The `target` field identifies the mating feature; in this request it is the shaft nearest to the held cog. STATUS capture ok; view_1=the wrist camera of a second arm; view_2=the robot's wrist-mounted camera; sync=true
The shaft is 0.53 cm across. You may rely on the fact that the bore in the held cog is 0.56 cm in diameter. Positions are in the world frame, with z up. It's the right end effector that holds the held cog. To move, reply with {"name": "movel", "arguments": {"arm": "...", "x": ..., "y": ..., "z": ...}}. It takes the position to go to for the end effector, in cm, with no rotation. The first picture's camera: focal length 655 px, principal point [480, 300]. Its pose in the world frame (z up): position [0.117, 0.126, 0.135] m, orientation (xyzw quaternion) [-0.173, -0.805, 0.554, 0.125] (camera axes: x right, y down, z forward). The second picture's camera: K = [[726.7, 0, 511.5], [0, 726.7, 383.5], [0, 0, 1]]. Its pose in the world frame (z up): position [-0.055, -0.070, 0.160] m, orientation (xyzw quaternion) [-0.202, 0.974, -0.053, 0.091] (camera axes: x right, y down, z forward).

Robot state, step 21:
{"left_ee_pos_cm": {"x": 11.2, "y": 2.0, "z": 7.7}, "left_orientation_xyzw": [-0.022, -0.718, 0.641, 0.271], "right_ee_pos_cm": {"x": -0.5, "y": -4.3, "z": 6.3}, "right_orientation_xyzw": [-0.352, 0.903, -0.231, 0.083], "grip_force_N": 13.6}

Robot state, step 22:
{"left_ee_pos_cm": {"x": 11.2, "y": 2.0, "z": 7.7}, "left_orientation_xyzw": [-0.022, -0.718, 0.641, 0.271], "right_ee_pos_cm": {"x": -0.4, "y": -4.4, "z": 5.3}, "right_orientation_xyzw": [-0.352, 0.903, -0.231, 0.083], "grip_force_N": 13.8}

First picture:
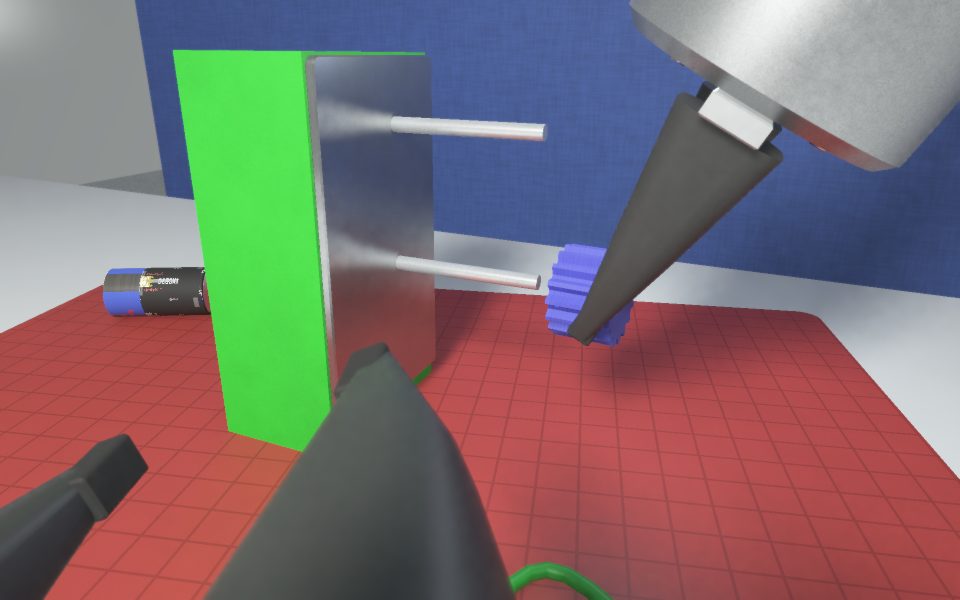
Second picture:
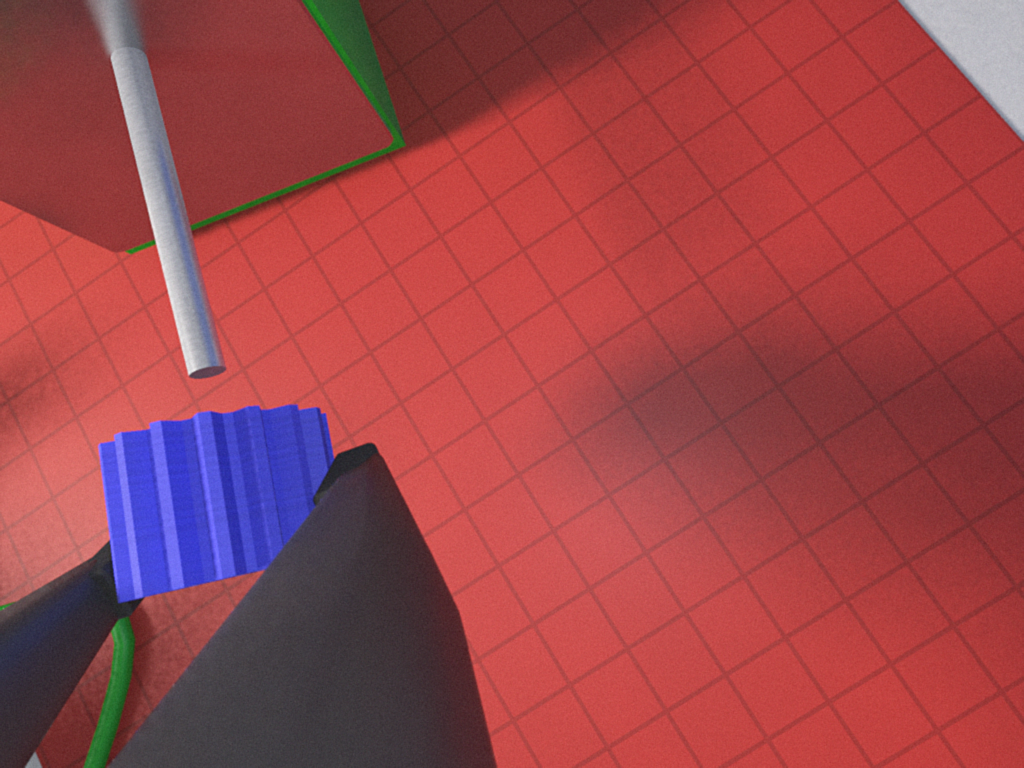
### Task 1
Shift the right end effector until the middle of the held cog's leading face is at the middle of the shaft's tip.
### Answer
{"name": "movel", "arguments": {"arm": "right", "x": 0.1, "y": -5.1, "z": 5.4}}
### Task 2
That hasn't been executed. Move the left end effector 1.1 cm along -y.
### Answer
{"name": "movel", "arguments": {"arm": "left", "x": 11.2, "y": 0.9, "z": 7.7}}
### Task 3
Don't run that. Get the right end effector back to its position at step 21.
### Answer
{"name": "movel", "arguments": {"arm": "right", "x": -0.5, "y": -4.3, "z": 6.3}}
